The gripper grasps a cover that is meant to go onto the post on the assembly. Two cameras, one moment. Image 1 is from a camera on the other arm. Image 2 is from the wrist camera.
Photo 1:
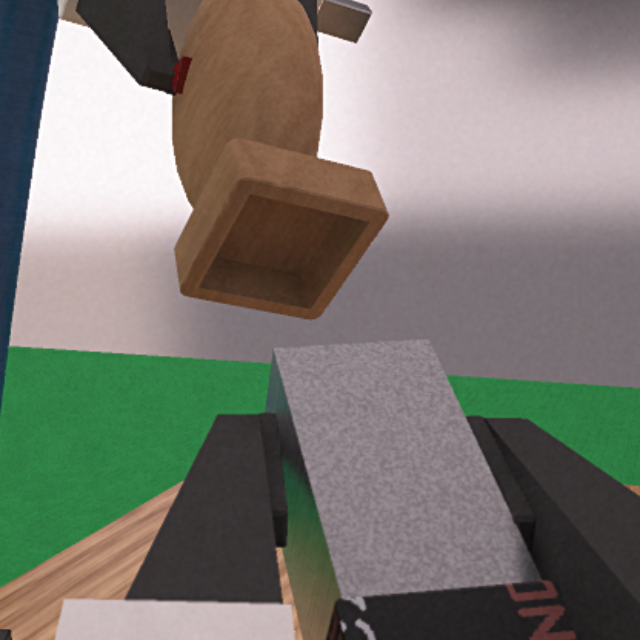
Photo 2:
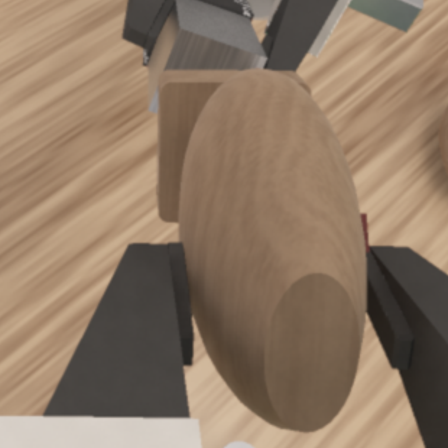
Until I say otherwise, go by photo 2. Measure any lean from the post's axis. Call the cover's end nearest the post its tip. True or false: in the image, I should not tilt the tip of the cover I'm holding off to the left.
True
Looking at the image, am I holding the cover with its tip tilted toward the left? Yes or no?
Yes
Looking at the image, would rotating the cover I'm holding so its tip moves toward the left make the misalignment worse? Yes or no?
Yes
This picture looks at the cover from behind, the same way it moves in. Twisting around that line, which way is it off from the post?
Counterclockwise.
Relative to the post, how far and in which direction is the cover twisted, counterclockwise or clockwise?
It's twisted 18.8° counterclockwise.
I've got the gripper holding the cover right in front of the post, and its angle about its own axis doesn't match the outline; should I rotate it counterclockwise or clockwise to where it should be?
Rotate it 18.8° clockwise.
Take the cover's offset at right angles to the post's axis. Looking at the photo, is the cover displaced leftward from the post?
No
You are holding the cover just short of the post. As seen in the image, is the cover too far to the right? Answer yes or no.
Yes
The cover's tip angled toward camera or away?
away
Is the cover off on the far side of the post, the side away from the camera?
Yes
